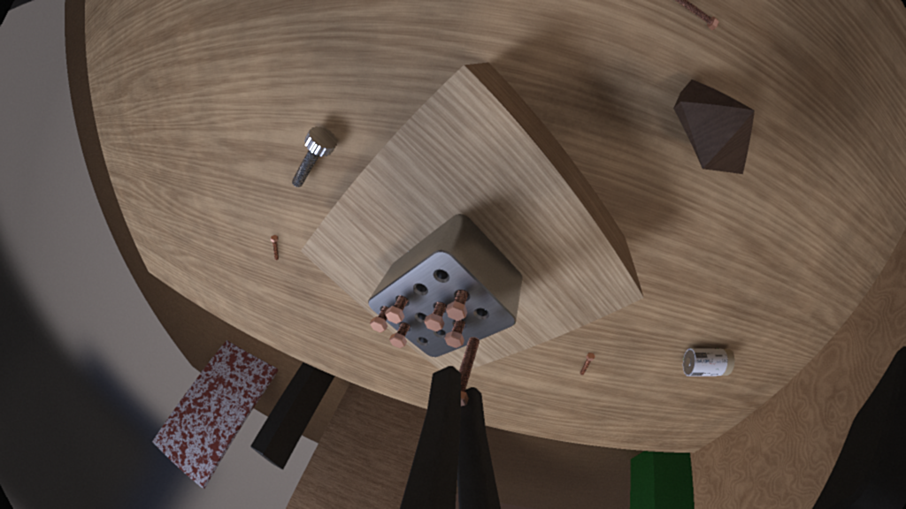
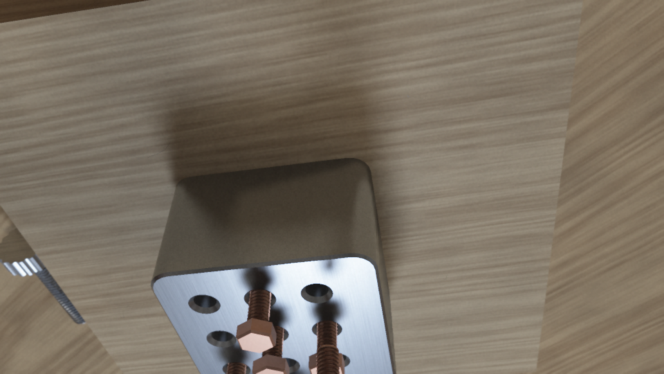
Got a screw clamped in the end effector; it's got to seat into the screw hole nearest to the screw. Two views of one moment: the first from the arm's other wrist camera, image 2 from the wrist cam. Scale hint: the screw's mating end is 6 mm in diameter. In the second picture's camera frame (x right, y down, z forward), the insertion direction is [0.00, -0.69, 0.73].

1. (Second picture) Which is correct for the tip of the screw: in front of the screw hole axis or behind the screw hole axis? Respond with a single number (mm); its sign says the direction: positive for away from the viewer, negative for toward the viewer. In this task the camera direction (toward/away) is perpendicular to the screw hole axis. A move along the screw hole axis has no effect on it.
3

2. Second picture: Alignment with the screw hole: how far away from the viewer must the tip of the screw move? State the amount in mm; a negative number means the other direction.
-3
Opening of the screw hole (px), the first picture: (481, 313)
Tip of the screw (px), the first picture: (474, 340)
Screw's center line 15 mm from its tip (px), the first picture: (467, 363)
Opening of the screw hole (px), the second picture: (316, 293)
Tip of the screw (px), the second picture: (327, 350)
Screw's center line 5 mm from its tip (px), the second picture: (327, 367)
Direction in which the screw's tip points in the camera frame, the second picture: [-0.02, -0.71, 0.70]
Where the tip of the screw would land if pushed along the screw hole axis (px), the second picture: (327, 299)
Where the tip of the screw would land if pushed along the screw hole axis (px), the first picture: (480, 318)

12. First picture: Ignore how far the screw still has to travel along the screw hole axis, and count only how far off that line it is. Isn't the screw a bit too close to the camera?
No
